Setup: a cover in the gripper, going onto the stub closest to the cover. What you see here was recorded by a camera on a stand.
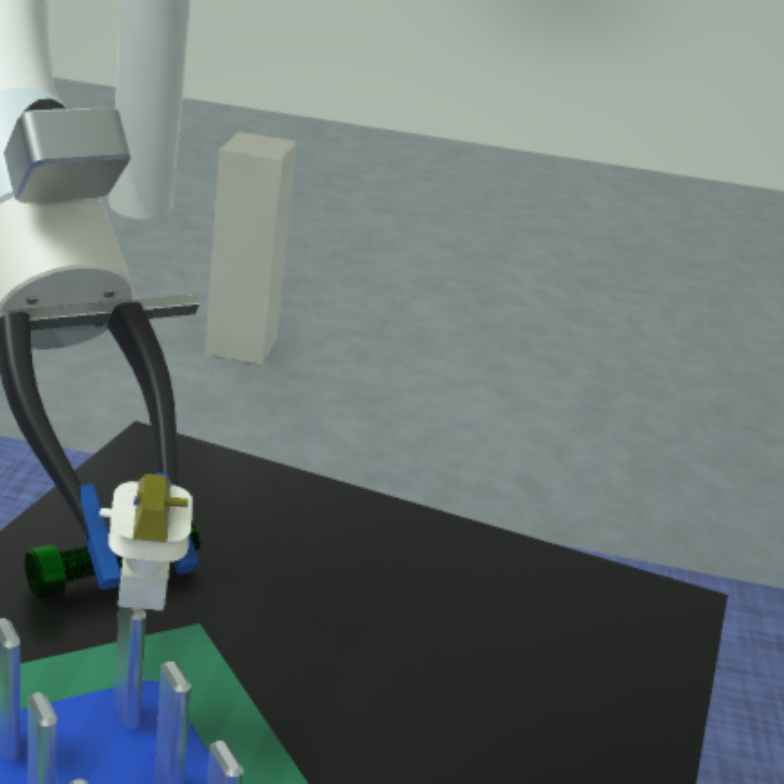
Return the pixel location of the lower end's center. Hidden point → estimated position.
[143, 582]

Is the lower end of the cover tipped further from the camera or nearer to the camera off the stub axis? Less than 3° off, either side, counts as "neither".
further

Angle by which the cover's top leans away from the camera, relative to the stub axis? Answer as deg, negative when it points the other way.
-8.8

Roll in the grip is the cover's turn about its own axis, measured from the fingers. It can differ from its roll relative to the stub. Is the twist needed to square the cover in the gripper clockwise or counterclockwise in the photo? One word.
counterclockwise

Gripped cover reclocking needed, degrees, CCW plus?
+23.7°

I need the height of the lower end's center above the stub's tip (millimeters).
9.6 mm

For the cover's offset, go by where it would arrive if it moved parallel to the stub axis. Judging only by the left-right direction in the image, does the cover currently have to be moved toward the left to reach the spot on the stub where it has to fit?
Yes

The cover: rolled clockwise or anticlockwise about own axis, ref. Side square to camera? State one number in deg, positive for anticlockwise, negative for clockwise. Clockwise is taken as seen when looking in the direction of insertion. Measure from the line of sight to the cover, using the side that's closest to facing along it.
+1.5

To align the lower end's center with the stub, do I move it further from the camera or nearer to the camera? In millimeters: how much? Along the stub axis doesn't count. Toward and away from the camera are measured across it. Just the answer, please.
nearer, 0.8 mm

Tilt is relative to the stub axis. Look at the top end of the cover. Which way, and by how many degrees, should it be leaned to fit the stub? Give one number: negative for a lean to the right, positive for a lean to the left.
+3.1°

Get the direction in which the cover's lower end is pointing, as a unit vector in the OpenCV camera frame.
[-0.17, 0.79, 0.59]

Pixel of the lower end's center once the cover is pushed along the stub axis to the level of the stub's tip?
[142, 602]

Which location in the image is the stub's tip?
[132, 603]

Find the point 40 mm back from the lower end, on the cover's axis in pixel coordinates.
[152, 506]

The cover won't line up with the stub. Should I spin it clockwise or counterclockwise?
Spin it 23.8° counterclockwise.

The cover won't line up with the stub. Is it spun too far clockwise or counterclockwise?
It's spun 23.8° too far clockwise.

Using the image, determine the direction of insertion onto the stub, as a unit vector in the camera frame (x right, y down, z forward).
[-0.10, 0.88, 0.47]

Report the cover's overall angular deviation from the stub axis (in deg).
9.3°
